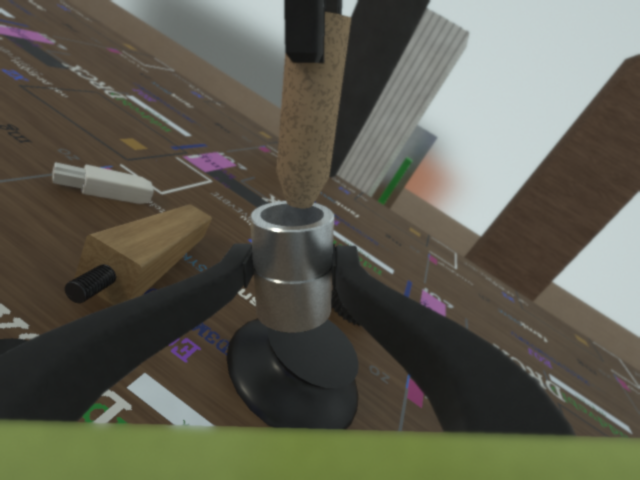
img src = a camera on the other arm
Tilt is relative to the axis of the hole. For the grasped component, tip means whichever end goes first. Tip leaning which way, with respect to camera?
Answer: Away from the camera.
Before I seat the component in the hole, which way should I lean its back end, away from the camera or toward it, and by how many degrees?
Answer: Away from the camera, by 3 degrees.
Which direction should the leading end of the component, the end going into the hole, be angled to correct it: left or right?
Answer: right
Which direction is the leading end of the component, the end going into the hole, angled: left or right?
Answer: left
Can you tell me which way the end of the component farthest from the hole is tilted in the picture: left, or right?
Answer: Right
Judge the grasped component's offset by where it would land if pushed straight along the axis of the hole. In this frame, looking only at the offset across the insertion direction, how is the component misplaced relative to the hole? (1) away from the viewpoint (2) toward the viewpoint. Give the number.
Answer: 1
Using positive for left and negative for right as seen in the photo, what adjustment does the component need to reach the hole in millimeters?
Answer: +2.2 mm
